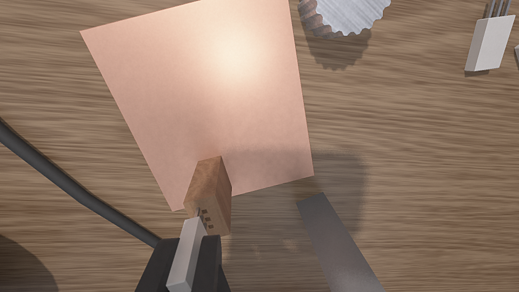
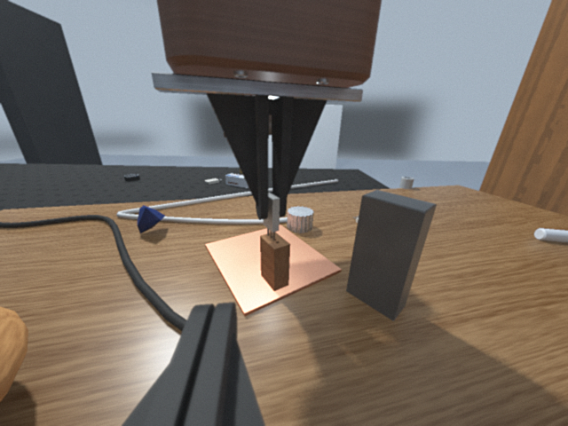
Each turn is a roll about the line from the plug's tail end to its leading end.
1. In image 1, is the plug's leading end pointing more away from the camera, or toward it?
away
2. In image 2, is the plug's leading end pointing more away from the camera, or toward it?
away
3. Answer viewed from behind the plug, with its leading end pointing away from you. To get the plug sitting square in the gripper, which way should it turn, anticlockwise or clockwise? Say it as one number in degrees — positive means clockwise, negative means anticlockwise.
13
